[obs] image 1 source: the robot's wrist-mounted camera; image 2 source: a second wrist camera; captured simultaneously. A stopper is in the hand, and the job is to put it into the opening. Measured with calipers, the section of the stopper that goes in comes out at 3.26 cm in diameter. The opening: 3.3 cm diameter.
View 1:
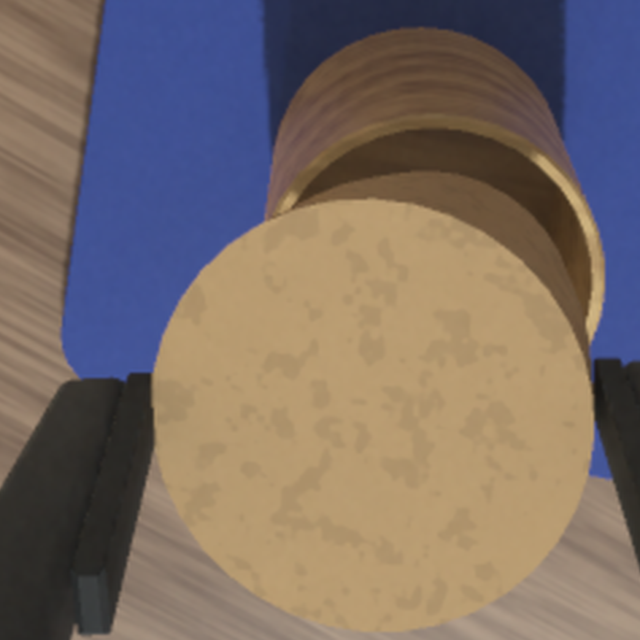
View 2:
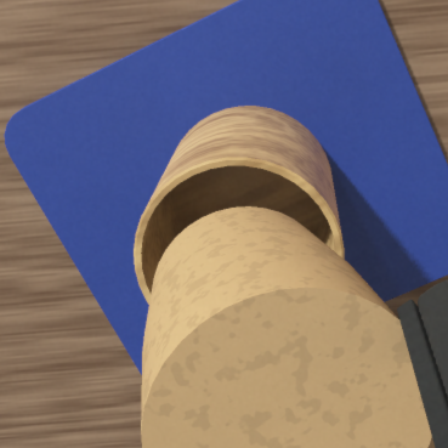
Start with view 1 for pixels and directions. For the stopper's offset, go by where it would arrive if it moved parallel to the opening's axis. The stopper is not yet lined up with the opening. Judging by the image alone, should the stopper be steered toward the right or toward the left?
Toward the right

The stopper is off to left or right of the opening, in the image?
Left

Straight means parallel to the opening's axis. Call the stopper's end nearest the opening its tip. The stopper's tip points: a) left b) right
b

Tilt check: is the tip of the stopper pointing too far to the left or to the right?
right

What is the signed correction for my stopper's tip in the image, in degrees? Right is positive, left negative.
-8°

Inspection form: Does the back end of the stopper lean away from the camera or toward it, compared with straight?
The back end leans 8° toward the camera.

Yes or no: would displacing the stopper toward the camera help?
No

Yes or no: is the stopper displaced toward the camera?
Yes
